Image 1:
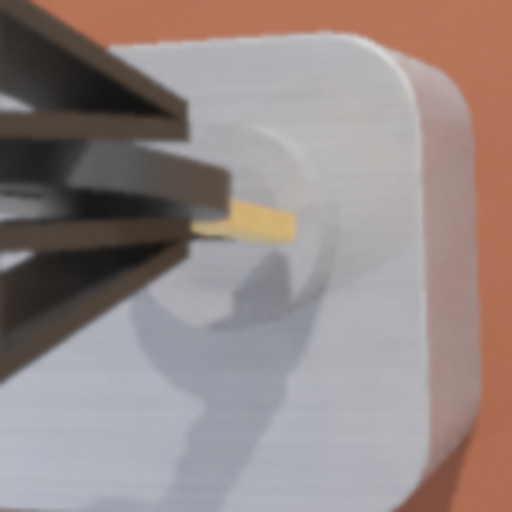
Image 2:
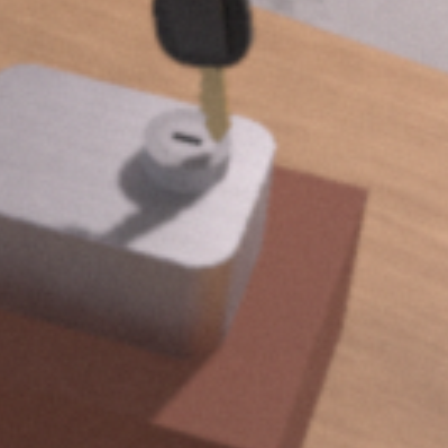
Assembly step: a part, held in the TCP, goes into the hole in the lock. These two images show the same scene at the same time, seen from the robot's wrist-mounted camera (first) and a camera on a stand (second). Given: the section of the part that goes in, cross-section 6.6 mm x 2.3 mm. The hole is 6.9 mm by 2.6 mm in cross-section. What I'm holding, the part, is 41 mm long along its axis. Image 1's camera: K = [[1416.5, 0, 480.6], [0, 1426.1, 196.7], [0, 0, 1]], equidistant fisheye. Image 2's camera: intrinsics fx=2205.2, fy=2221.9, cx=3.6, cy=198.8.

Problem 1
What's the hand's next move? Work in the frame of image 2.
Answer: Swing the part's rear end 12 deg to the right and 12 deg nearer to the camera, pivoting on its tip. Move the part 7 mm to the left and 2 mm further from the camera. Then push it straight in.
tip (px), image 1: (281, 232)
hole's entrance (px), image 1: (221, 227)
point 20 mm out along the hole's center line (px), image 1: (140, 235)
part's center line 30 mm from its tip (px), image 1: (76, 185)
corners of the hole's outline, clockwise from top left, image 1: (188, 214), (254, 212), (255, 239), (189, 241)
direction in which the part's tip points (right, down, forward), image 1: [0.40, 0.14, 0.90]
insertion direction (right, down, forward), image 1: [0.17, -0.01, 0.99]
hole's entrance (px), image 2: (187, 139)
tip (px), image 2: (217, 139)
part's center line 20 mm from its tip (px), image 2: (207, 60)
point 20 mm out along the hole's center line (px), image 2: (194, 73)
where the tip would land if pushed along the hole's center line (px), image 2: (216, 148)
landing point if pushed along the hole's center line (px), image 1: (290, 230)
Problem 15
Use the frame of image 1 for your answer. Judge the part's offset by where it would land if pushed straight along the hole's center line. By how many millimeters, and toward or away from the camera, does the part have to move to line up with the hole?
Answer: 7 mm away from the camera.
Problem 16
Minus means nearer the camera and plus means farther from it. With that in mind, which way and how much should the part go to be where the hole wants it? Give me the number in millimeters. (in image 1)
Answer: +7 mm
